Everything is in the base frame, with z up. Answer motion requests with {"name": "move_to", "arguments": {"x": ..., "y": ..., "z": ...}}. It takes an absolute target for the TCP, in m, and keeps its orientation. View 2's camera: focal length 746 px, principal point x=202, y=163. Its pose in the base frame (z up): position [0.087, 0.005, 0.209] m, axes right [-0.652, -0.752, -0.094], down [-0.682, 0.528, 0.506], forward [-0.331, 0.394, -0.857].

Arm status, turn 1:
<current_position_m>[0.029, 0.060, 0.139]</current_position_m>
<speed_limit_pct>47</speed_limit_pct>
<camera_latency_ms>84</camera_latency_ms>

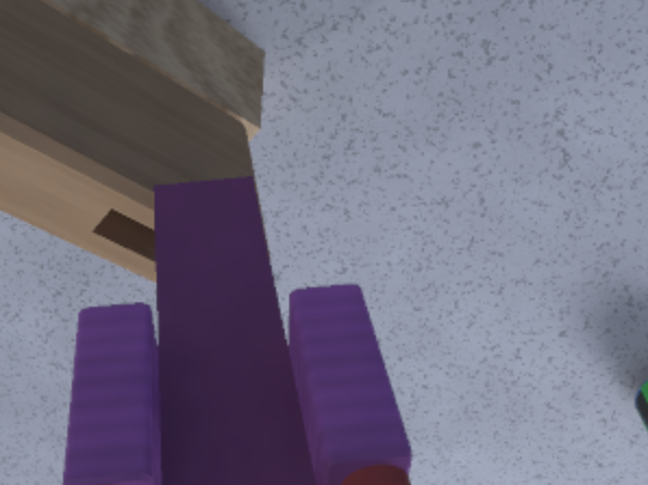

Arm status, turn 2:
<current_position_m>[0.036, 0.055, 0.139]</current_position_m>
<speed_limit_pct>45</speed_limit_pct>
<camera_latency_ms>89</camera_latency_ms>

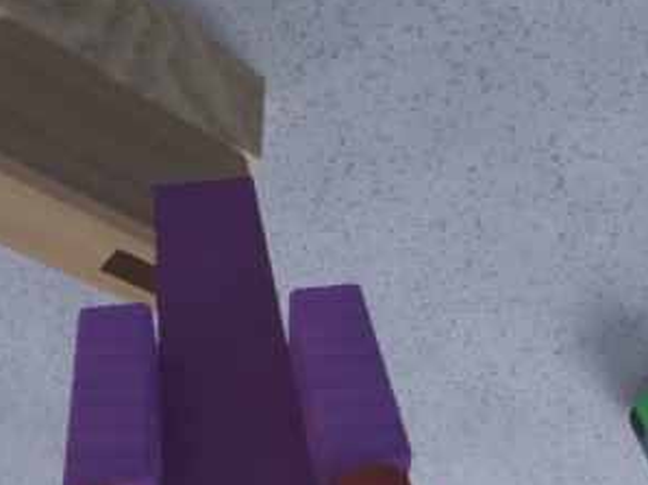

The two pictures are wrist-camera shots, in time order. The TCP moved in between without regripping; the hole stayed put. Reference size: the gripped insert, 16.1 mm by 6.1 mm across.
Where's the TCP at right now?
[0.036, 0.055, 0.139]
